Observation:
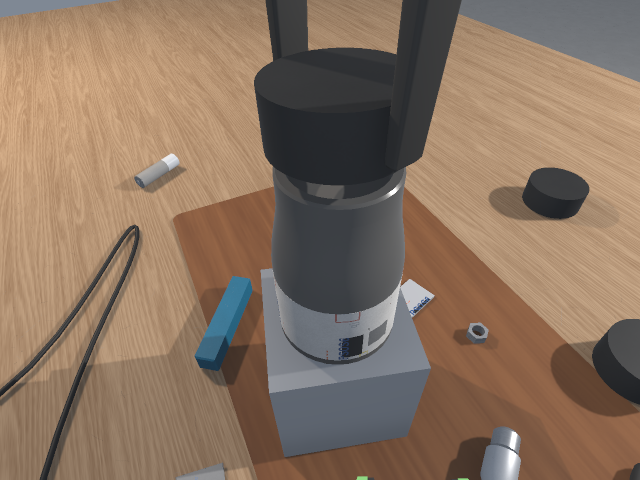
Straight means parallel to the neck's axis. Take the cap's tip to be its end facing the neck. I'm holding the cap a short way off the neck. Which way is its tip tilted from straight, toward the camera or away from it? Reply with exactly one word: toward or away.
toward
